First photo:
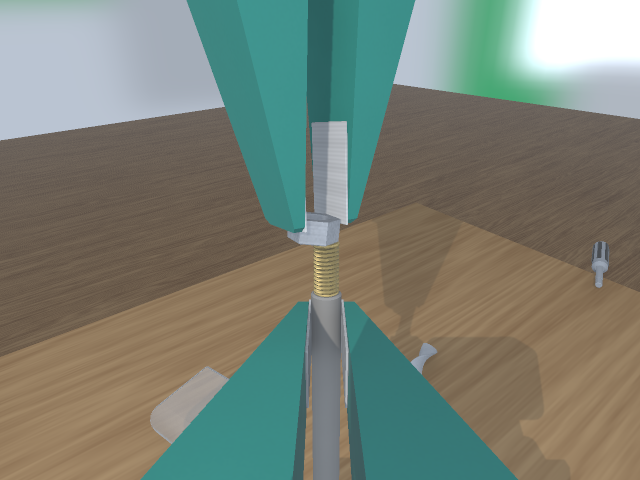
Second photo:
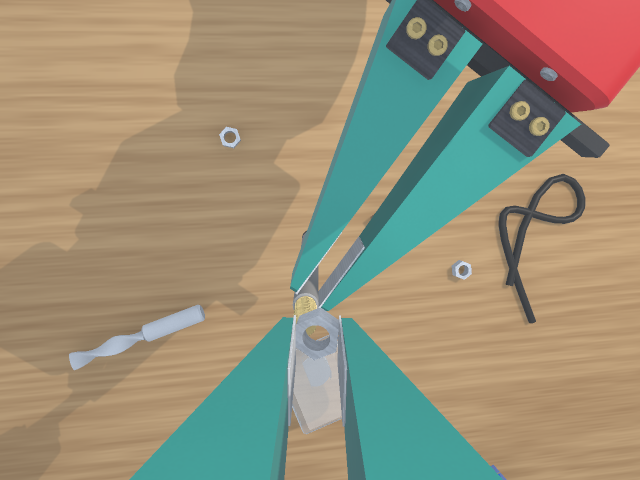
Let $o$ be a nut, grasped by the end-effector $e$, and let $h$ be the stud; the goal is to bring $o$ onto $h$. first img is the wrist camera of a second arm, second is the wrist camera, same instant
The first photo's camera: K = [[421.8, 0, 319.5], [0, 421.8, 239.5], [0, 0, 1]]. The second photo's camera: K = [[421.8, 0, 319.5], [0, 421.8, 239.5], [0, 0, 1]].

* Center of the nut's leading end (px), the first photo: (312, 239)
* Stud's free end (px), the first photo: (326, 241)
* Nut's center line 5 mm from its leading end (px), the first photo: (314, 222)
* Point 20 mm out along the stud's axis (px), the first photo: (326, 173)
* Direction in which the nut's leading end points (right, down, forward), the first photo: [-0.09, 0.96, 0.25]
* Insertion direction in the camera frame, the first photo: [0.00, 0.96, 0.30]
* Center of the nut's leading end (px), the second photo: (318, 328)
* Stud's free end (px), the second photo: (304, 325)
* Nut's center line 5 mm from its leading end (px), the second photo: (316, 335)
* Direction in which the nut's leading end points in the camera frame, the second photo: [0.10, -0.23, 0.97]
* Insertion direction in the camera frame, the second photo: [-0.01, -0.24, 0.97]
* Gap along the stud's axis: 0.1 cm
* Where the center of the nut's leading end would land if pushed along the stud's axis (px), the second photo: (318, 326)
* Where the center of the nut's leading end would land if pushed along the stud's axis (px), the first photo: (312, 244)
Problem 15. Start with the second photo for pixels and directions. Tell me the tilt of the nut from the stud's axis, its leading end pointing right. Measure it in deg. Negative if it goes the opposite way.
6
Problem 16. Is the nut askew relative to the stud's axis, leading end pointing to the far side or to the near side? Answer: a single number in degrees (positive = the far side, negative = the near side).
1
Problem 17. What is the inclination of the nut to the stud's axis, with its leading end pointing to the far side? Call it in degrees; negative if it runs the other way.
1
